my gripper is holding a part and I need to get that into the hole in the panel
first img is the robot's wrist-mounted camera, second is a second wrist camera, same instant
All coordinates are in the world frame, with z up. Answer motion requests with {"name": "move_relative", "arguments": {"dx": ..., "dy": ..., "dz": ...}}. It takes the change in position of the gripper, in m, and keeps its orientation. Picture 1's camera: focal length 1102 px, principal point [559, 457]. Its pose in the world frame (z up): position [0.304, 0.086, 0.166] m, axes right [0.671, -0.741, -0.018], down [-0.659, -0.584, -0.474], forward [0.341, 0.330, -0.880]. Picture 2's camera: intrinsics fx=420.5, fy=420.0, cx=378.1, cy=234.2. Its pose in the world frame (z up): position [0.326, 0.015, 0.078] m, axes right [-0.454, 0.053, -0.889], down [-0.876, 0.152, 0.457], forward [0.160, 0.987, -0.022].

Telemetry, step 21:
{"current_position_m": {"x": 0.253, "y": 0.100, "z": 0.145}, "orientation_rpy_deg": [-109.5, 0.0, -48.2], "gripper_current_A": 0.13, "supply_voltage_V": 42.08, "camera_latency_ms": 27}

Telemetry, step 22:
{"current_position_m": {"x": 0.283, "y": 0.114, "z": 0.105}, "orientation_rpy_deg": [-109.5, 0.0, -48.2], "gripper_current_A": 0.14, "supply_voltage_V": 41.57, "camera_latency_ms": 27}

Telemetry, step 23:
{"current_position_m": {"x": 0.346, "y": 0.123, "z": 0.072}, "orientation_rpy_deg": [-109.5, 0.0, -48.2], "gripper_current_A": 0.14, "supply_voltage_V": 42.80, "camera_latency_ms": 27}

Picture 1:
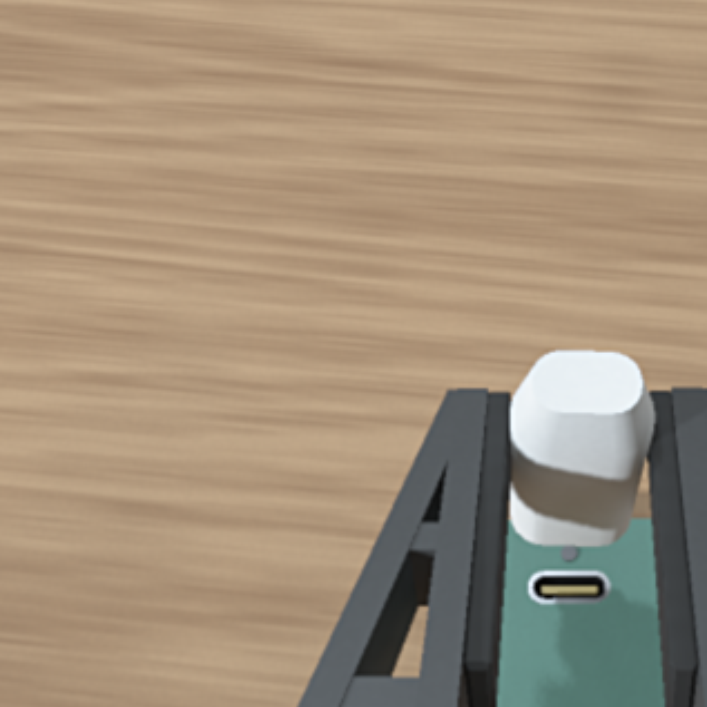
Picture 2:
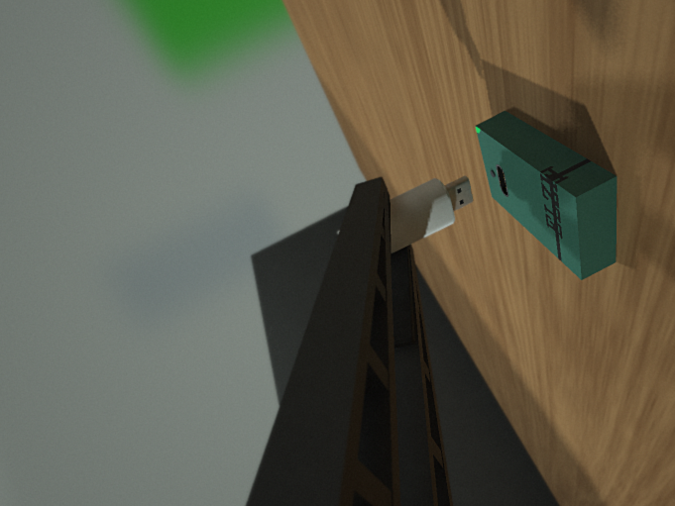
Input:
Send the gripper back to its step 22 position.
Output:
{"name": "move_relative", "arguments": {"dx": -0.063, "dy": -0.009, "dz": 0.033}}

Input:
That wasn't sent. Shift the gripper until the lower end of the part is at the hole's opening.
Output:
{"name": "move_relative", "arguments": {"dx": -0.002, "dy": -0.002, "dz": -0.008}}
